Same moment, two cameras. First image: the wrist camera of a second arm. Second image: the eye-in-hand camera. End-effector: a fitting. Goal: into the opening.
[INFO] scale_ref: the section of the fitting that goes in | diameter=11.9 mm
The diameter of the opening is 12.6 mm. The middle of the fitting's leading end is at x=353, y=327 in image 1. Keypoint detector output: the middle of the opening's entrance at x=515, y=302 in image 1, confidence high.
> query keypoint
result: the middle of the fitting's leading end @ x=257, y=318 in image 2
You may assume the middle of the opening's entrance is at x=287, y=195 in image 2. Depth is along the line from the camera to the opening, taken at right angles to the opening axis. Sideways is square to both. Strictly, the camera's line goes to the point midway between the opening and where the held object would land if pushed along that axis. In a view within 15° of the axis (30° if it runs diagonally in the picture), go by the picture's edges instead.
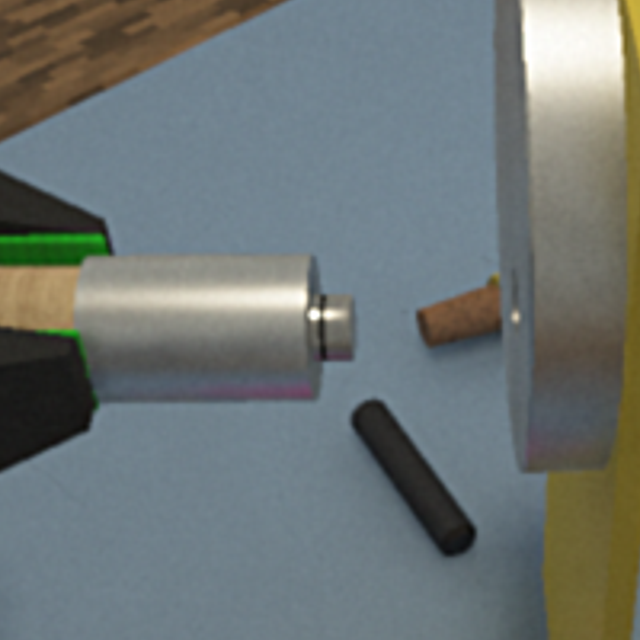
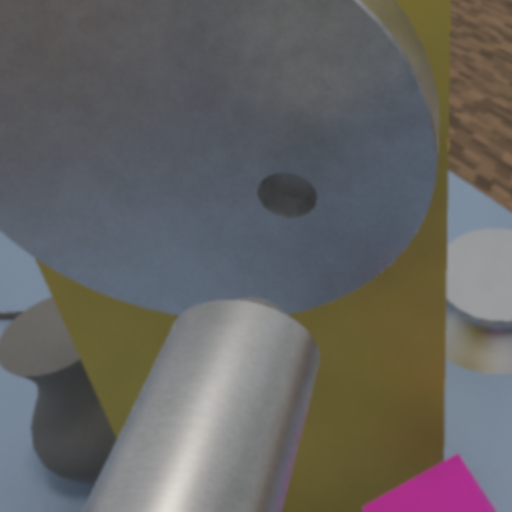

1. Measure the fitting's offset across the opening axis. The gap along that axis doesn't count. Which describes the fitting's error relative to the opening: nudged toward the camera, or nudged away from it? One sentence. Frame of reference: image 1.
It's nudged away from the camera.
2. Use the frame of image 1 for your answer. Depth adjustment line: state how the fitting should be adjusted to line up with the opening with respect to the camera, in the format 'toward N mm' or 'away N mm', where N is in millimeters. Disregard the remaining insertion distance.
toward 2.9 mm
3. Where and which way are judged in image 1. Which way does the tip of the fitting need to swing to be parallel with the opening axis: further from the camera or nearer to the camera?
Further
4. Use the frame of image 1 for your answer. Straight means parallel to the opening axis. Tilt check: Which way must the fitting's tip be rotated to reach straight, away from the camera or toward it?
The tip must be rotated 3° away from the camera.
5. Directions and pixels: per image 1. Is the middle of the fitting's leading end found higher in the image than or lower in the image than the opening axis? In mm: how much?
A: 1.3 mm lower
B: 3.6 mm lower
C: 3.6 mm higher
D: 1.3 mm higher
B
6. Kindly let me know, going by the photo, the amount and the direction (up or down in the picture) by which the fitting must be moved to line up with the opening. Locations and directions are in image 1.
Up, 3.6 mm
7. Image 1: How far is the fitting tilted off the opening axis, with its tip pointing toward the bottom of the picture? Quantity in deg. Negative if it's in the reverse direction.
+1
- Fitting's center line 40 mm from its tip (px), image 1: x=122, y=329
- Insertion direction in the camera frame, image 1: [0.99, -0.04, 0.11]
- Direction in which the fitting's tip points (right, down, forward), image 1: [1.00, -0.01, 0.07]
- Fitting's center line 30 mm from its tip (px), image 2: x=195, y=487
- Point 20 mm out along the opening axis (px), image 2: x=264, y=265
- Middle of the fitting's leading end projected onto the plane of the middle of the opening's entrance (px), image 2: x=290, y=211
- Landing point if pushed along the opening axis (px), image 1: x=515, y=323
